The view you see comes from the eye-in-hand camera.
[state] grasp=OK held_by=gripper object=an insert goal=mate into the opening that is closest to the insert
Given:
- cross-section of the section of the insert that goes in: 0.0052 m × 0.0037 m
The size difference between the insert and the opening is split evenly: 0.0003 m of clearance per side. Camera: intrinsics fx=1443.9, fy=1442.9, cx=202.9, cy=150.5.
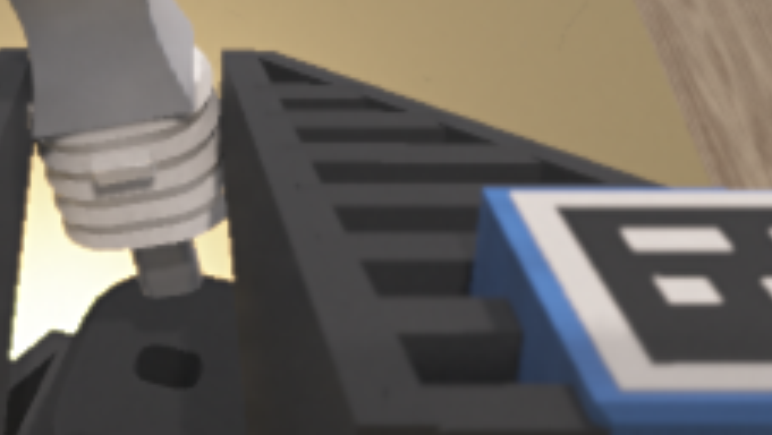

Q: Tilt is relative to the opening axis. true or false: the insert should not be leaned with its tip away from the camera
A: false
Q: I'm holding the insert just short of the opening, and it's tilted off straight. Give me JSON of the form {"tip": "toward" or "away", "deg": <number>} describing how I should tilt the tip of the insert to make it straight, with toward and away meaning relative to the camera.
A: {"tip": "away", "deg": 3}
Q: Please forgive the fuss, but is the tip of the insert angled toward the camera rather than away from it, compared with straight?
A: Yes
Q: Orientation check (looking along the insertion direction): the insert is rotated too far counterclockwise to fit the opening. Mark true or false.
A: True
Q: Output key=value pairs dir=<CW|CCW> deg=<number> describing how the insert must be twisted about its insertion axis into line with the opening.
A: dir=CW deg=17
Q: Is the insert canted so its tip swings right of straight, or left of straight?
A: Right
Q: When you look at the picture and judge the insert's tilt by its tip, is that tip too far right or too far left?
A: The tip is too far right.
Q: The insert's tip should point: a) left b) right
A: a
